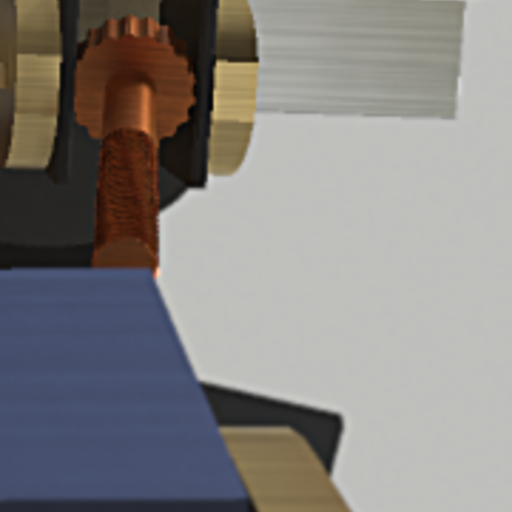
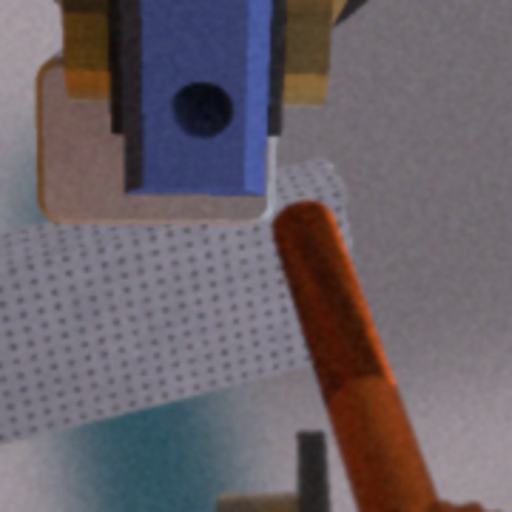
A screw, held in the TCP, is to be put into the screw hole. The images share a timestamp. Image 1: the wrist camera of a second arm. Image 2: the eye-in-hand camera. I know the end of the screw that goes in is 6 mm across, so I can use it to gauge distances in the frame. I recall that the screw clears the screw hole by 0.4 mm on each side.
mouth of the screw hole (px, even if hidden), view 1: [41, 401]
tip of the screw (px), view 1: [124, 268]
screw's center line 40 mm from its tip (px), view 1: [130, 85]
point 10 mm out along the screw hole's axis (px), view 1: [27, 335]
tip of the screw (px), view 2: [302, 224]
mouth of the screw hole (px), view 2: [202, 110]
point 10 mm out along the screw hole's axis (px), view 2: [199, 156]
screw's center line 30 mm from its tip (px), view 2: [389, 480]
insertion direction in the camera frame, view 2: [-0.02, -0.45, 0.89]
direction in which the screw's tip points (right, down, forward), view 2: [-0.19, -0.55, 0.81]
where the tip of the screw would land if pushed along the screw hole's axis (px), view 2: [293, 116]
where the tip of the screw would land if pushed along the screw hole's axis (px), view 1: [173, 394]
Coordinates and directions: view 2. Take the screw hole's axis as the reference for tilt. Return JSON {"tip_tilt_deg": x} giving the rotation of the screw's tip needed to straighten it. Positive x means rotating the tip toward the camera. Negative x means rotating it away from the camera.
{"tip_tilt_deg": -7}
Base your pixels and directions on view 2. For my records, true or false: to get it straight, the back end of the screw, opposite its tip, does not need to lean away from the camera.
True
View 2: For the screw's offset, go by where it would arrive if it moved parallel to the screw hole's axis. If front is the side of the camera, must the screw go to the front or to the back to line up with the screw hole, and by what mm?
To the front, 0.9 mm.
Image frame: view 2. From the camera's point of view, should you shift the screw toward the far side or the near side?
The near side
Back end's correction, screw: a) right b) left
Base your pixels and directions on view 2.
b
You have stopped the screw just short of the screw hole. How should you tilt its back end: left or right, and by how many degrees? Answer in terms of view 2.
Left, 10°
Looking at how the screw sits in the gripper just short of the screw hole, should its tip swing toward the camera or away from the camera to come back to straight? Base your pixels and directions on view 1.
Its tip should swing 4° toward the camera.
